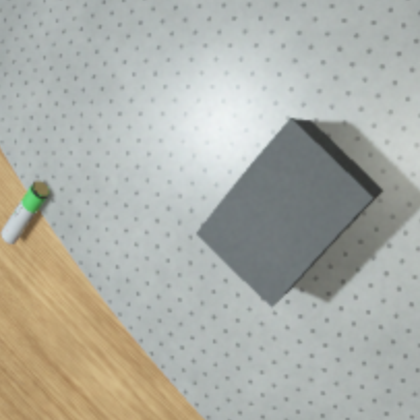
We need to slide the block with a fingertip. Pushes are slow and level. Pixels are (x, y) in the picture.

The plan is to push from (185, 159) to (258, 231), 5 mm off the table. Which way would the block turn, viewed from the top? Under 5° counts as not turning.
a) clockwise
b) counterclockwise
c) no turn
b
